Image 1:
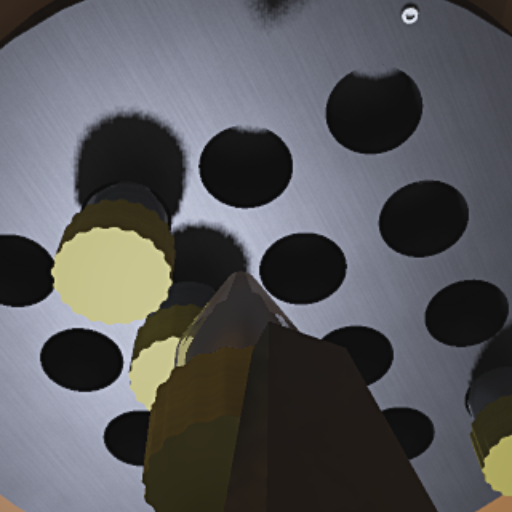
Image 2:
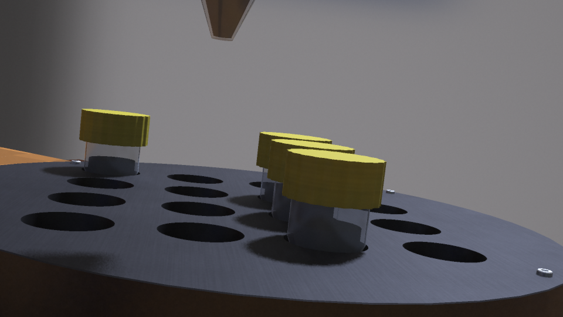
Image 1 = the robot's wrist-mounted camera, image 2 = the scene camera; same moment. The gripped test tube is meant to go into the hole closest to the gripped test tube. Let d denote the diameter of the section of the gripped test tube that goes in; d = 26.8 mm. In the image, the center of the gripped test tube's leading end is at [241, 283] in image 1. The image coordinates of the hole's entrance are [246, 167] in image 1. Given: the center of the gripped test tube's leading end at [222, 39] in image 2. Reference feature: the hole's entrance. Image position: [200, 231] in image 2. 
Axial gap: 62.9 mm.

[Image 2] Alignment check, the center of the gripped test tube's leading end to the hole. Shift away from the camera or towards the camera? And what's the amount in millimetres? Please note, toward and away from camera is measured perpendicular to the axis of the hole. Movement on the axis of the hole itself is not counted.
away, 4.0 mm
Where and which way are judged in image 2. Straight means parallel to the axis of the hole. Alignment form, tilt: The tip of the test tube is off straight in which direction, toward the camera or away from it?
The tip is off straight by 2° toward the camera.
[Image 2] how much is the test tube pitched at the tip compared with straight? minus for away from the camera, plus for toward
+2°
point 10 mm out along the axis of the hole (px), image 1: [246, 183]
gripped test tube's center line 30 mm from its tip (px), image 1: [242, 382]
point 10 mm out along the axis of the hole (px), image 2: [204, 201]
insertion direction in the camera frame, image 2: [-0.11, 0.99, 0.09]
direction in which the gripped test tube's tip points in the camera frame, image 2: [-0.12, 0.99, 0.06]
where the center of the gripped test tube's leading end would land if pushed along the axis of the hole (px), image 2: [201, 234]
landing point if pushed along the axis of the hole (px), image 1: [239, 157]
